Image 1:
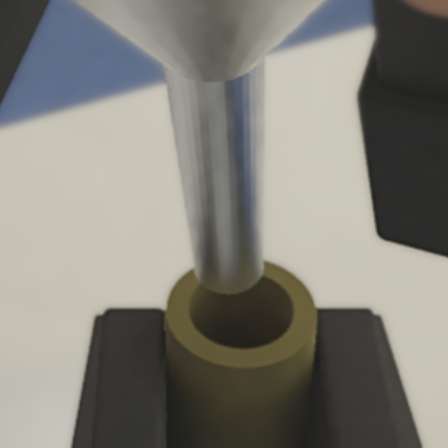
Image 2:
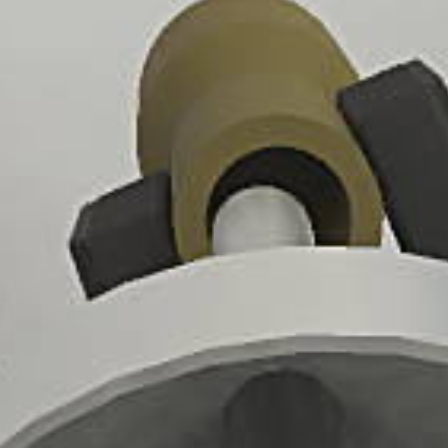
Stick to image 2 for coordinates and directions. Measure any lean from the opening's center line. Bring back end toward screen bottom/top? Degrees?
Toward screen top, 9.8°
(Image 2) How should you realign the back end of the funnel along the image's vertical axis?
Tilt it up
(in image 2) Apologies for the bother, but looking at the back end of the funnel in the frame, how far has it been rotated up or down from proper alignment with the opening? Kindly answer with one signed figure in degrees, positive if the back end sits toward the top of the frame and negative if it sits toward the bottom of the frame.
-9.8°
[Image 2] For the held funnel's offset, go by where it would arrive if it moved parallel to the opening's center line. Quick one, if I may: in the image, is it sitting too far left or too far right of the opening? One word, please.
left
